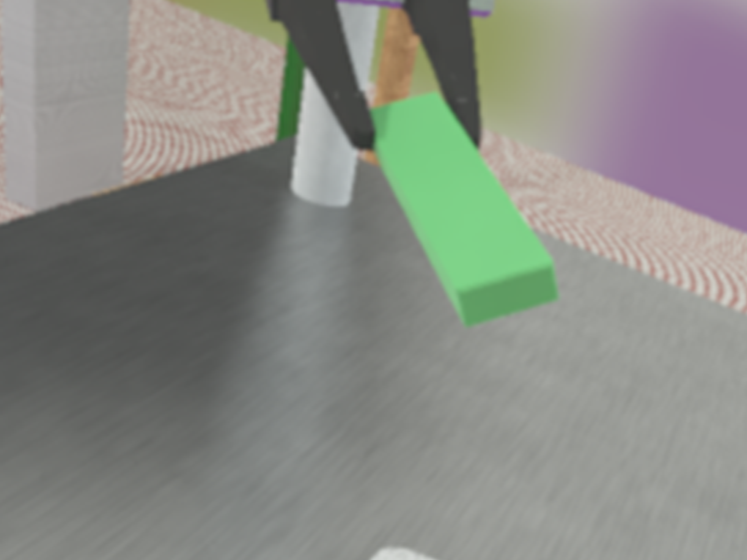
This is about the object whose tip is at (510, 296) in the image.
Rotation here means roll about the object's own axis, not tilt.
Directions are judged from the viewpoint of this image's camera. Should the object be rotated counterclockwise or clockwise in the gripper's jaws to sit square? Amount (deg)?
17.1° clockwise
